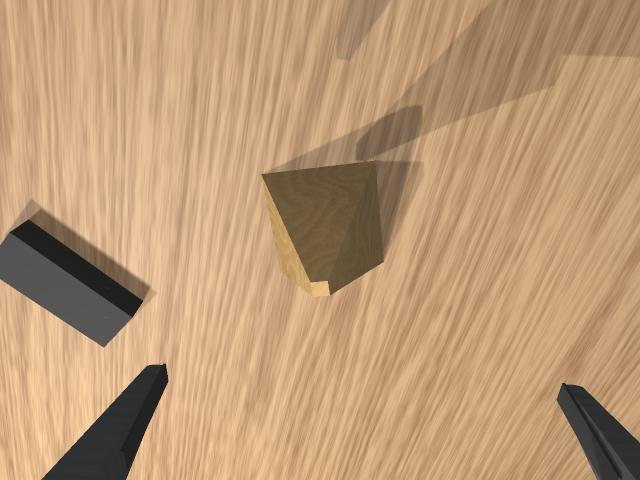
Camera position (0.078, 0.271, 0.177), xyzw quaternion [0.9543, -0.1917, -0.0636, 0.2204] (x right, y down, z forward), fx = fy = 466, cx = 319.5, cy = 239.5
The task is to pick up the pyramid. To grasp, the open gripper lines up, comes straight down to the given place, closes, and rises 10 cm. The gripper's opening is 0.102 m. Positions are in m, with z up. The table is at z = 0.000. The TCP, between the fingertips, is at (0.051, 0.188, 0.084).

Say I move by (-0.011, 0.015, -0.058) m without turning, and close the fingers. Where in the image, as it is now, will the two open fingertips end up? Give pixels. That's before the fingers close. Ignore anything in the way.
(172, 239) and (453, 252)

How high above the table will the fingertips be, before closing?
0.026 m

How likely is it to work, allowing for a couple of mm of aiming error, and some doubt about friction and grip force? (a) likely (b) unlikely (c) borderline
a
